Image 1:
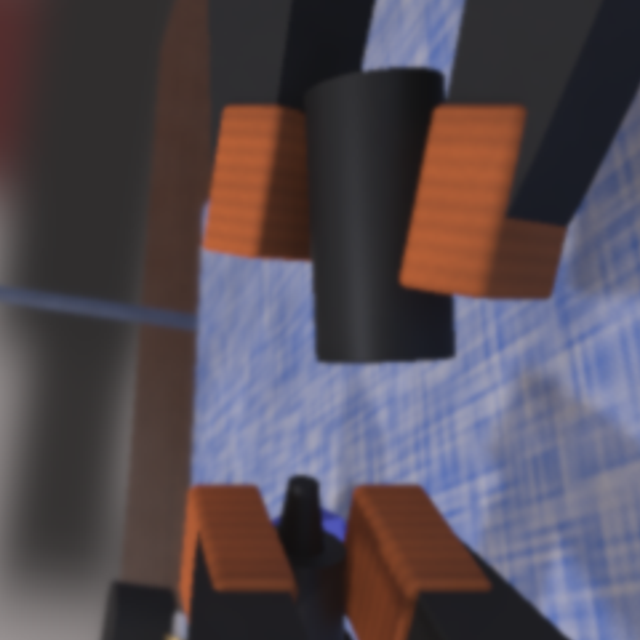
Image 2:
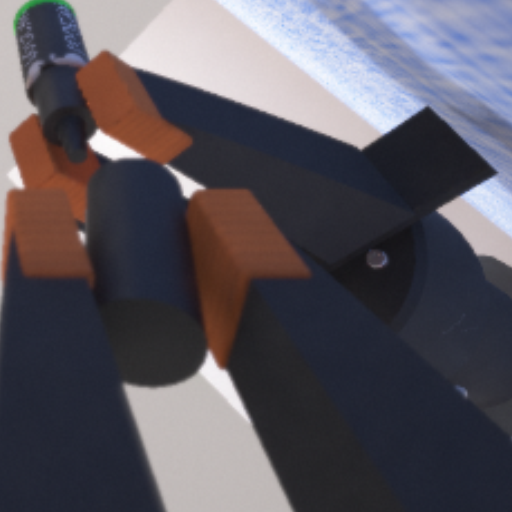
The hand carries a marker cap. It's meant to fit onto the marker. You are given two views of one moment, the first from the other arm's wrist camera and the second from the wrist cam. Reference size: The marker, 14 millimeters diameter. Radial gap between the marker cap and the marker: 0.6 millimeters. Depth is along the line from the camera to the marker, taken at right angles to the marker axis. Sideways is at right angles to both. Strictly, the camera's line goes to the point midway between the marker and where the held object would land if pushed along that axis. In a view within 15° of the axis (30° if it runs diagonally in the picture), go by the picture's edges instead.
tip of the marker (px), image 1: (303, 481)
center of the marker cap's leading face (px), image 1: (383, 360)
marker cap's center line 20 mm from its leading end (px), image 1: (377, 209)
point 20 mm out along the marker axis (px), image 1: (311, 344)
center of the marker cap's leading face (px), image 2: (133, 194)
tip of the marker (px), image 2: (77, 156)
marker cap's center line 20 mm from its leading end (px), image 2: (137, 267)
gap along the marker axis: 18 mm
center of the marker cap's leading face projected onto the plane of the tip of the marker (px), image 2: (113, 133)
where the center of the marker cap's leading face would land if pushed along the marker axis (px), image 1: (373, 482)
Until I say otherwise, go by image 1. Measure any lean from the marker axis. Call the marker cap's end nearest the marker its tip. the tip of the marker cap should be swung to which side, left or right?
left
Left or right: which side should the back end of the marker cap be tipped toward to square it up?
Right
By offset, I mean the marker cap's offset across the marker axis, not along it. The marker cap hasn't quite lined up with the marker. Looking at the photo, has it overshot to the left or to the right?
It has overshot to the right.
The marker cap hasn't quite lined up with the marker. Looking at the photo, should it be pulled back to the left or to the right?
It should be pulled back to the left.
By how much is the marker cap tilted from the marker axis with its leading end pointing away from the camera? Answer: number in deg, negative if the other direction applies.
-14
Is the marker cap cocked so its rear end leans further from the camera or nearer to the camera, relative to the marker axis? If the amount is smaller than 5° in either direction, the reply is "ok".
further
